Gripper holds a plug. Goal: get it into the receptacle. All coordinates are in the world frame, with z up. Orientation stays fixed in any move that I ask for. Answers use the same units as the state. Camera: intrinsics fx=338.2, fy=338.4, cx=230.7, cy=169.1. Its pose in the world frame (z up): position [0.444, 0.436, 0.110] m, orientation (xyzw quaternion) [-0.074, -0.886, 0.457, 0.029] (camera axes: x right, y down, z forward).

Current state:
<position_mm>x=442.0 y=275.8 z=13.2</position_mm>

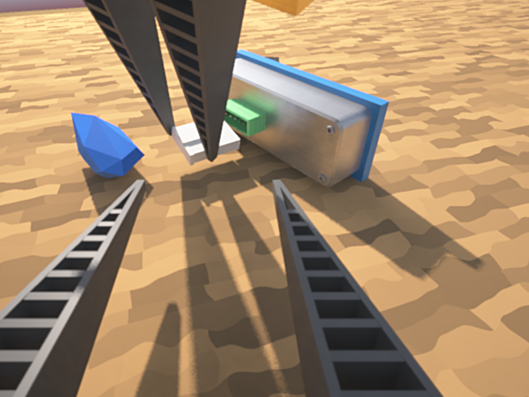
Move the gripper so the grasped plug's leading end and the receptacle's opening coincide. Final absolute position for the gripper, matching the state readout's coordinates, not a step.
x=439.6 y=273.9 z=19.5
